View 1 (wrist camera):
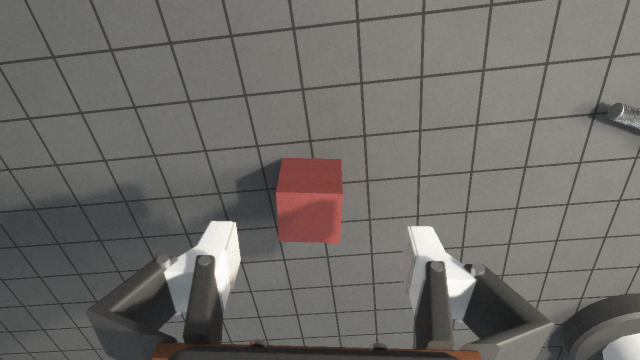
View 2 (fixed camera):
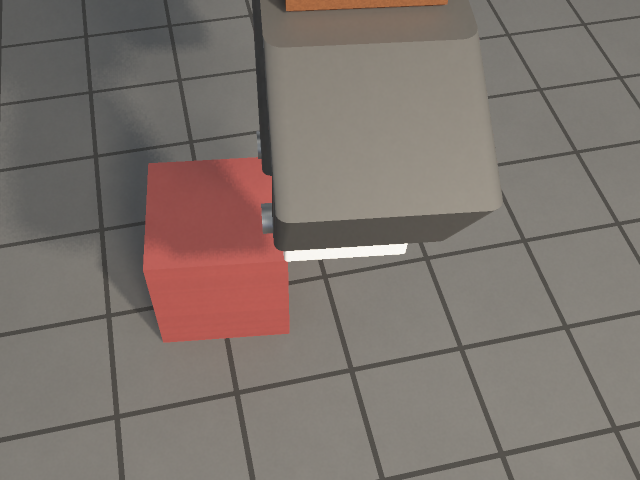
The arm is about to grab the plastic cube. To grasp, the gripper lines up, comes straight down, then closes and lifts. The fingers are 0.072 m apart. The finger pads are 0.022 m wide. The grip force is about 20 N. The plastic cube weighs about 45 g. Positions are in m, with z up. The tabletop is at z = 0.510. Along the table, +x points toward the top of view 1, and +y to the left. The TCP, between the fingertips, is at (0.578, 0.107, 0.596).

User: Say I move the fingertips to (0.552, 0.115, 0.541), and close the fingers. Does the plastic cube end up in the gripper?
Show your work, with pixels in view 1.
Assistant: Open fingertips: (249, 209) and (371, 212)
Their height above the table: 0.031 m
Way in: clear.
The fingers overlap it by 0.006 m from their tips.
Width at the pads: 0.036 m
Once gripped, the pads press on it head-on.
Weight: about 45 g
Center of mass: (310, 199), 0.001 m horizontally from the middle of where it's gripped
The pads can hold that.
Answer: Yes.
